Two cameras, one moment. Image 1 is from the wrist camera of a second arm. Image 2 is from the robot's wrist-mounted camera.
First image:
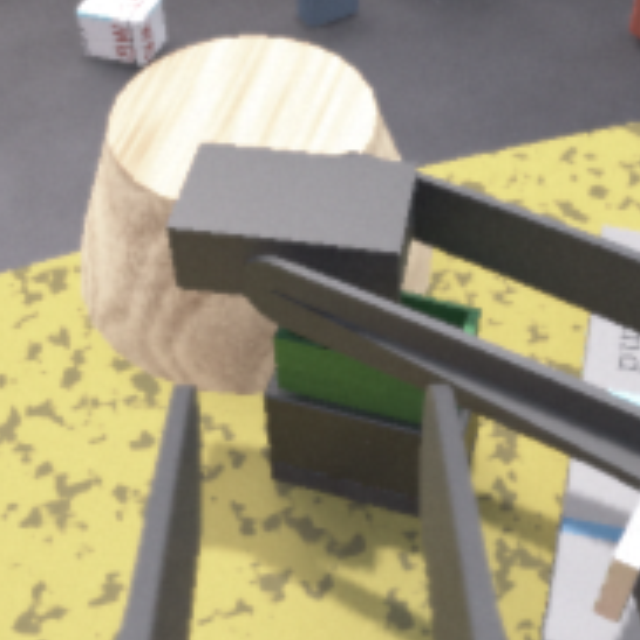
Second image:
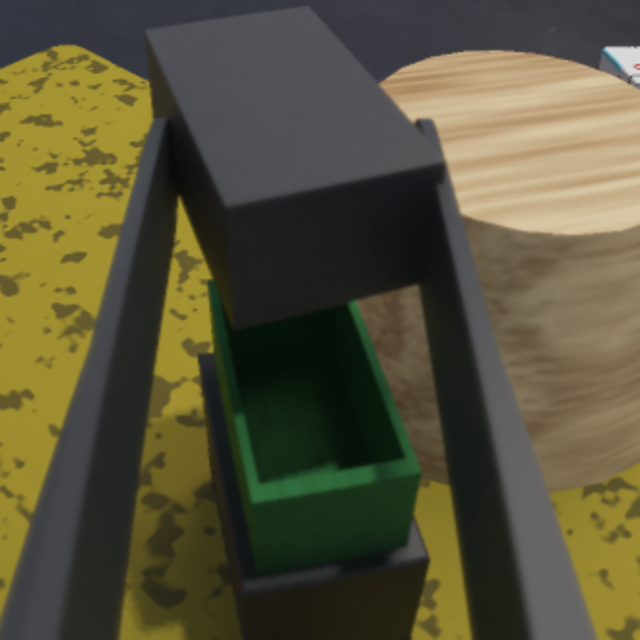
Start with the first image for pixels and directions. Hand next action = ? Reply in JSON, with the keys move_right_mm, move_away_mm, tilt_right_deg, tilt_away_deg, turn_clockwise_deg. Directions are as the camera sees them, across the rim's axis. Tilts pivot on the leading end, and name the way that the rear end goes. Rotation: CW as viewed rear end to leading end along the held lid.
{"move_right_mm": 19.0, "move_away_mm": -6.3, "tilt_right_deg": 0, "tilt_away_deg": 0, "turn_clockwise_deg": 8}
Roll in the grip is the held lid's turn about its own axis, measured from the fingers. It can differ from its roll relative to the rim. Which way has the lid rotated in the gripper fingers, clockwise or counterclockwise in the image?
Counterclockwise
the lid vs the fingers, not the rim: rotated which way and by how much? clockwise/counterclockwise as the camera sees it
counterclockwise, 19°
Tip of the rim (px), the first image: x=378, y=322
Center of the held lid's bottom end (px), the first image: x=297, y=256
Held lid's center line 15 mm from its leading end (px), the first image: x=295, y=211
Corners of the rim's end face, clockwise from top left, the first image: x=304, y=268, x=482, y=308, x=458, y=381, x=272, y=336
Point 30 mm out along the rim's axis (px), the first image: x=380, y=237
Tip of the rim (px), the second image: x=302, y=367
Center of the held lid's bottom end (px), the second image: x=276, y=201
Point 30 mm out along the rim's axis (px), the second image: x=304, y=213
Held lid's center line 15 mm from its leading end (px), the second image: x=275, y=120
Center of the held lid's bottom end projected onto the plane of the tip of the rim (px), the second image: x=277, y=282
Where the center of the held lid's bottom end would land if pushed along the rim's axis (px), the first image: x=300, y=304
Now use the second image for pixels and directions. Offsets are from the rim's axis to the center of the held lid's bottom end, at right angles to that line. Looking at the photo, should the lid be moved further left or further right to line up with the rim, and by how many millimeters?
Further right, 4.0 mm
